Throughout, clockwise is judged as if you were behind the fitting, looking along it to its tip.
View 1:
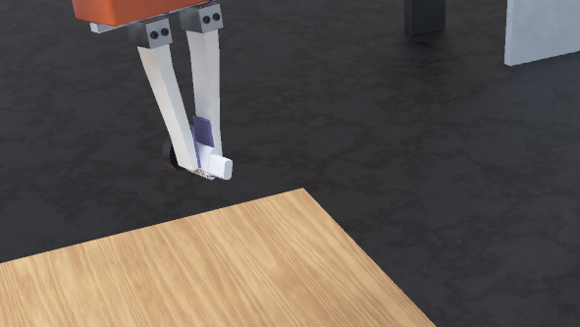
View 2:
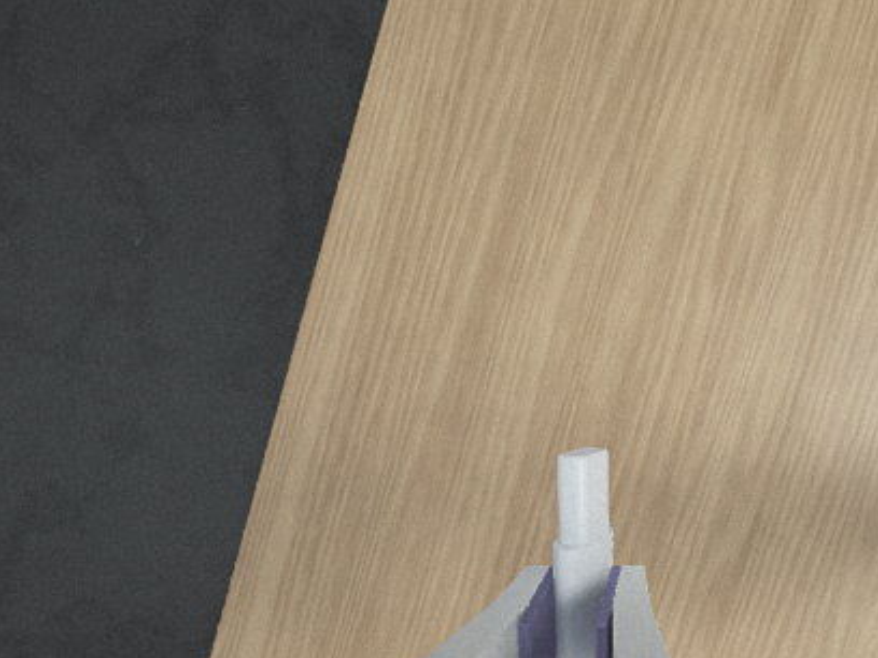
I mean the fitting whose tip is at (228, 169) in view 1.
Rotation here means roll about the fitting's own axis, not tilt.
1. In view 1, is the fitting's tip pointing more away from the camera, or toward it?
toward
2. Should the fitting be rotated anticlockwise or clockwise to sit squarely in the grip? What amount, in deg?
17° clockwise
